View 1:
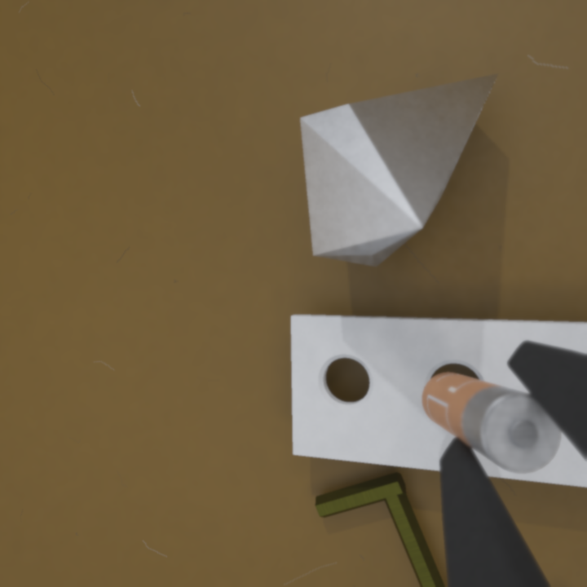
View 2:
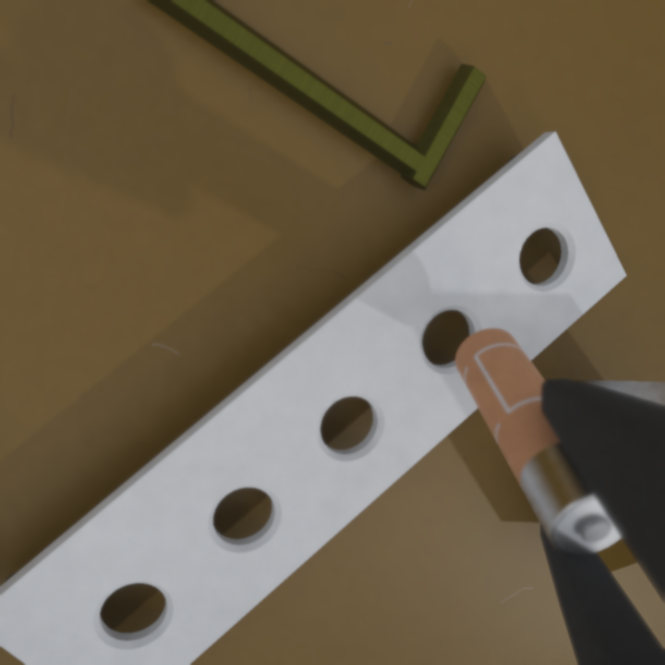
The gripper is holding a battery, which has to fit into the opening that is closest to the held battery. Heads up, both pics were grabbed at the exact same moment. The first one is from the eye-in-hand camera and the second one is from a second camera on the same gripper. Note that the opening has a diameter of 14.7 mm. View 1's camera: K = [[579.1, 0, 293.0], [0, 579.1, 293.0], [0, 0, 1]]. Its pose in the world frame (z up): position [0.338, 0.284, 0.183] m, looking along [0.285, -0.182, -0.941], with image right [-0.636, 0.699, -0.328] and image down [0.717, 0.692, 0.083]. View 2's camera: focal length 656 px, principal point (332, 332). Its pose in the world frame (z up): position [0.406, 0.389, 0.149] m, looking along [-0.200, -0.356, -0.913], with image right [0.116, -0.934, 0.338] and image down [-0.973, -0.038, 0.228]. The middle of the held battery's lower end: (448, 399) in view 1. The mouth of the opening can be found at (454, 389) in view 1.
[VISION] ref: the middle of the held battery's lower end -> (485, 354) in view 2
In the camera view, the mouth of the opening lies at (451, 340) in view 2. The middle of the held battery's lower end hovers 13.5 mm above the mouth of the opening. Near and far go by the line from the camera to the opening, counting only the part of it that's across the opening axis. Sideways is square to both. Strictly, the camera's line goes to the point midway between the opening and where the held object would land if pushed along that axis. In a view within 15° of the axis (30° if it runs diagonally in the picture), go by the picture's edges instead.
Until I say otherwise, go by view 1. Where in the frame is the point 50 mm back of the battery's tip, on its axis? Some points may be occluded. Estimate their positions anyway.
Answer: (521, 433)
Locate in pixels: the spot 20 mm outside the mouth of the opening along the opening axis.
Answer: (449, 408)
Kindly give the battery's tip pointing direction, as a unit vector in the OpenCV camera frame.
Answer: [0.00, 0.06, 1.00]
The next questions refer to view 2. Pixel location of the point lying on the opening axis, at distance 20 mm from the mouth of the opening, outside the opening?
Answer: (498, 362)
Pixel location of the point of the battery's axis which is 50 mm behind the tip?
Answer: (593, 526)
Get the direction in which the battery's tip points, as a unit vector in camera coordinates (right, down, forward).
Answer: [-0.15, -0.52, 0.84]
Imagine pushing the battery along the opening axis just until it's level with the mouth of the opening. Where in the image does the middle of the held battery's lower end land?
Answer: (455, 340)
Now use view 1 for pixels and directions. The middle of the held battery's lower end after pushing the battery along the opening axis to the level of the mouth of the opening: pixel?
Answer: (451, 387)
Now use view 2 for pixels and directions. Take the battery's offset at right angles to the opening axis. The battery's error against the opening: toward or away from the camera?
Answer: Away
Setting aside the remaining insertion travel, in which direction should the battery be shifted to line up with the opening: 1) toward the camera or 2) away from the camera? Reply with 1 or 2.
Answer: 1
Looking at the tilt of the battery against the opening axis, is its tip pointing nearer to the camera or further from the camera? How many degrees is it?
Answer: Further, 1°
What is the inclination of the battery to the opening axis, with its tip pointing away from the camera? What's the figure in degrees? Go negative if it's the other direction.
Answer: 1
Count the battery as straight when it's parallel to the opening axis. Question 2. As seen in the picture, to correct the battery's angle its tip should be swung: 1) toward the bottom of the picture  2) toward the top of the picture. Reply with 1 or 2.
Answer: 1
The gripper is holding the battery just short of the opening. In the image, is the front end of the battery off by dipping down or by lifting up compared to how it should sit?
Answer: up
